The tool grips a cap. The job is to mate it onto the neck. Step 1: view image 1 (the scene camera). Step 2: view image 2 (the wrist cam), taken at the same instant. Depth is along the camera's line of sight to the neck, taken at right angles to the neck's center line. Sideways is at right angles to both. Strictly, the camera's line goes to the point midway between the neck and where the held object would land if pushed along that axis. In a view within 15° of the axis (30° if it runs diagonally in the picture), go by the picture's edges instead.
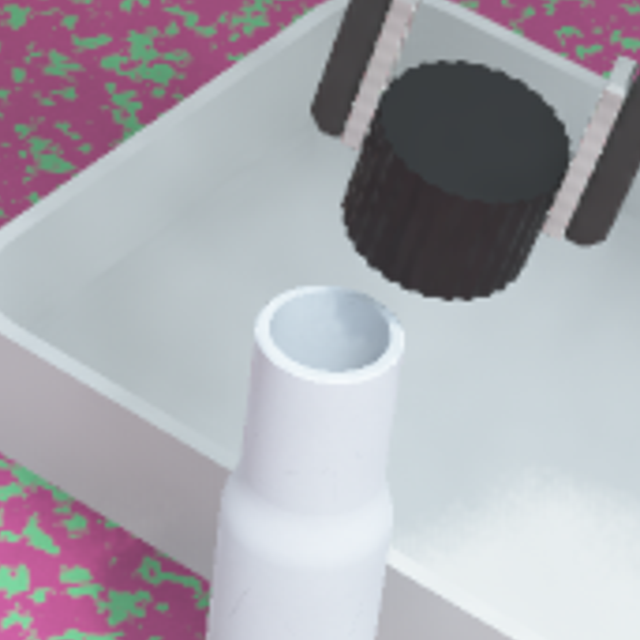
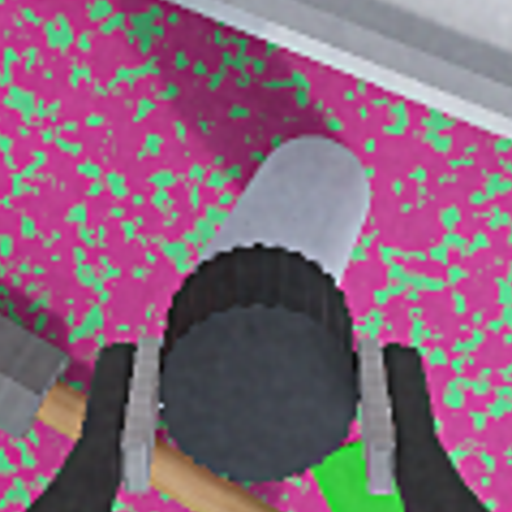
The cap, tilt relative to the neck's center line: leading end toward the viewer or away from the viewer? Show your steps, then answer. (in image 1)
If it were straight, the cap would be seen about 52° from end-on
It's seen about 47° from end-on
Its rear end leans 52 - 47 = 5° toward the viewer, so its leading end points away from the viewer
=> Away

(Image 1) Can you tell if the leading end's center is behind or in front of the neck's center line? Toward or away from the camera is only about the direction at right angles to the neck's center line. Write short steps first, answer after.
Image 1: leading end at (434, 228), neck at (330, 331)
Image 2: leading end at (258, 330), neck at (211, 384)
Let g be the gap along the axis, d the offset away from image 1's camera, and s the offset to the right in image 1
s ≈ 8.9 mm
In image 1 it looks 11.5 mm out along the axis: 0.77 g + 0.64 d - 0.01 s = 11.5
In image 2 it looks -7.1 mm out along the axis: 0.47 g - 0.7 d - 0.54 s = -7.1
Solving: g = 7.9 mm, d = 8.6 mm
=> Behind
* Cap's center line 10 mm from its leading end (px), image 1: (463, 159)
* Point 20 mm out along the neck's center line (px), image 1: (350, 173)
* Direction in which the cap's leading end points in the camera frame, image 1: [-0.19, 0.63, 0.75]
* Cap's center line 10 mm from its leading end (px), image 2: (258, 376)
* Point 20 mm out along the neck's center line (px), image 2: (167, 467)
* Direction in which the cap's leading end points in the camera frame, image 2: [0.02, -0.49, 0.87]
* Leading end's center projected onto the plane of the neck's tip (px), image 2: (272, 302)
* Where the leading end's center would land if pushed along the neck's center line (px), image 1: (425, 289)
